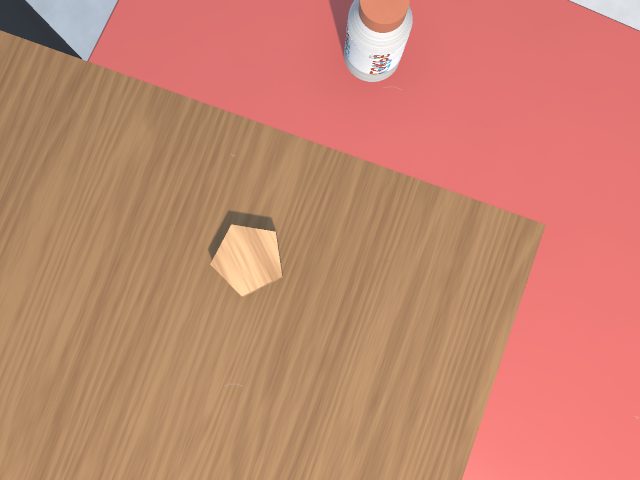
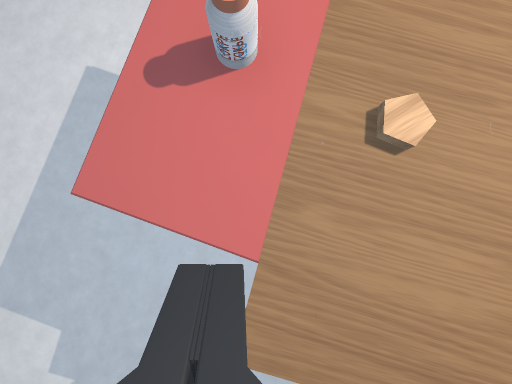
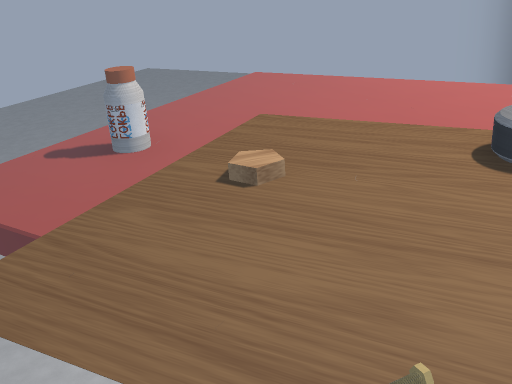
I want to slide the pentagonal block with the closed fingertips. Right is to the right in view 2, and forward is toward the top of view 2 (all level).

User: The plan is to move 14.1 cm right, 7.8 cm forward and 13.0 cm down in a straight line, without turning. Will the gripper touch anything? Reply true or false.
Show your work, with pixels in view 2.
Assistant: Path of the gripper's tip: (212, 281) to (420, 143)
Height above the table: 16.7 cm to 3.7 cm
Nothing is in the way.
Answer: false
